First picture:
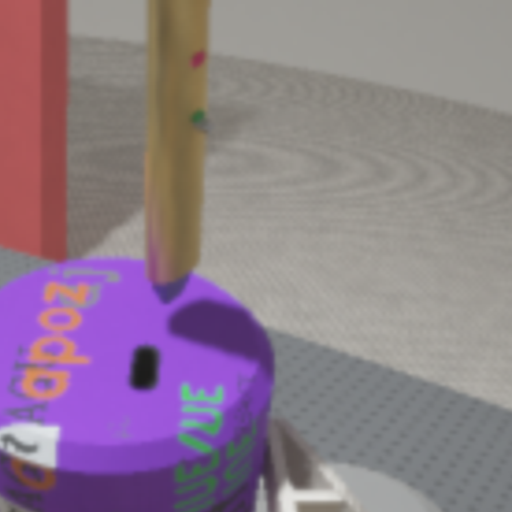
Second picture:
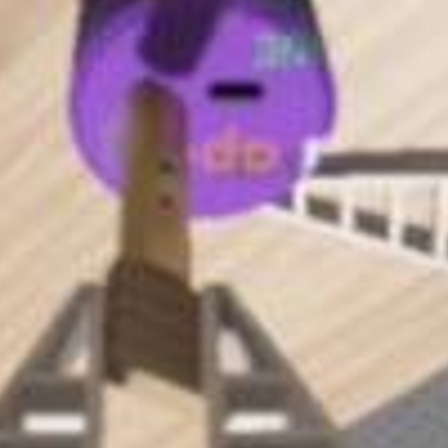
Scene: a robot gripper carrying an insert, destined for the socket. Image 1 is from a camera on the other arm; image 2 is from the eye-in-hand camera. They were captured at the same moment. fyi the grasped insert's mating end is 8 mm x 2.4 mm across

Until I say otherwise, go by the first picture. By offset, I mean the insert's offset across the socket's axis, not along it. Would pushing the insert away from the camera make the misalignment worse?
Yes
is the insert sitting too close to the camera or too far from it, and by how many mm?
too far from the camera, 12.2 mm
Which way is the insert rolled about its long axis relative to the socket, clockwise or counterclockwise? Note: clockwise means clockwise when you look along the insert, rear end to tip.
Clockwise
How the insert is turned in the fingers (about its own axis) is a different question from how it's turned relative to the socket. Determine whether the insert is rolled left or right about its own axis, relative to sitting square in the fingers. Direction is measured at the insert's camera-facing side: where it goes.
Left
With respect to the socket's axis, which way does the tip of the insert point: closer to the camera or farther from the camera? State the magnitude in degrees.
1° closer
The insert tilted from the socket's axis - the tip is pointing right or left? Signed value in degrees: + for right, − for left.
1
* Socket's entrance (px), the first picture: [145, 367]
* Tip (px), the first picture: [172, 296]
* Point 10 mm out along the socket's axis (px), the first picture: [146, 303]
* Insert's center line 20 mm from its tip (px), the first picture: [175, 164]
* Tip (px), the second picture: [157, 83]
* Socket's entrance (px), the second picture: [236, 91]
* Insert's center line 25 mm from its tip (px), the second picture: [155, 174]
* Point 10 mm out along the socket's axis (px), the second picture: [240, 124]
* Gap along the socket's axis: 2.3 mm
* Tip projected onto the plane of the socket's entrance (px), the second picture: [157, 76]
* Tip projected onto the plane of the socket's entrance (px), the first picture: [172, 310]
